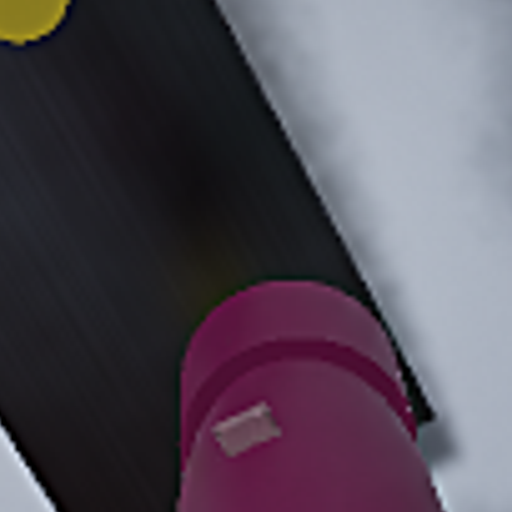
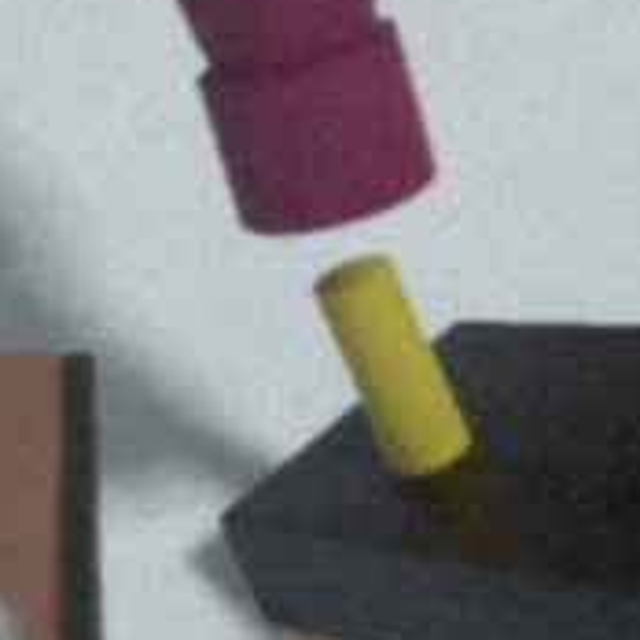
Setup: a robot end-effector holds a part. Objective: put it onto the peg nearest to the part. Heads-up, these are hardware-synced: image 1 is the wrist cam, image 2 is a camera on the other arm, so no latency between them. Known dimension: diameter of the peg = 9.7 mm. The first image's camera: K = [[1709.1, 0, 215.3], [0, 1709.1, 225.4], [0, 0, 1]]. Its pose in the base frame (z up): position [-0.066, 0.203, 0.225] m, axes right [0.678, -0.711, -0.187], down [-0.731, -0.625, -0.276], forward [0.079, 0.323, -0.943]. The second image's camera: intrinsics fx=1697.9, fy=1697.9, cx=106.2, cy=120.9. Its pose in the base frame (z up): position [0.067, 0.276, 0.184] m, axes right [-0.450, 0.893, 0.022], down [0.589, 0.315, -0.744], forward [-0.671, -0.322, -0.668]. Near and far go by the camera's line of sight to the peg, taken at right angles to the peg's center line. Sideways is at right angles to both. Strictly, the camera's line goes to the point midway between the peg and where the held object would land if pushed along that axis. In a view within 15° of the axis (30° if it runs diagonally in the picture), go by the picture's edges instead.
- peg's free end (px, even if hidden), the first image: (269, 431)
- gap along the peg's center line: 12 mm
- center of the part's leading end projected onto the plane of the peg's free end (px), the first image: (270, 337)
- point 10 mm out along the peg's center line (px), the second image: (316, 195)
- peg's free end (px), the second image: (351, 273)
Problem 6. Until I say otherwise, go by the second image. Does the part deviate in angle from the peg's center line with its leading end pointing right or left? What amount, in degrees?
7 deg left
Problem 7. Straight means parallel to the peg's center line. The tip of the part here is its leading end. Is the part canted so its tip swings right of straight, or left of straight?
Left
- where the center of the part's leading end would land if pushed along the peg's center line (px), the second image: (381, 296)
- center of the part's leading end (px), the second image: (338, 197)
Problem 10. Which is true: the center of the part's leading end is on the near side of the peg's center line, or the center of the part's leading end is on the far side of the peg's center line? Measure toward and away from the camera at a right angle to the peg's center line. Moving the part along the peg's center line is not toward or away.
near side
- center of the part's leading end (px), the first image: (289, 381)
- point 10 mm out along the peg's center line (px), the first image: (285, 473)
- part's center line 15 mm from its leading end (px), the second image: (298, 63)
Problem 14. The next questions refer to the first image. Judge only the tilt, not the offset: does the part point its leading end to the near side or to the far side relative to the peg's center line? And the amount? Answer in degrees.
4 deg to the far side
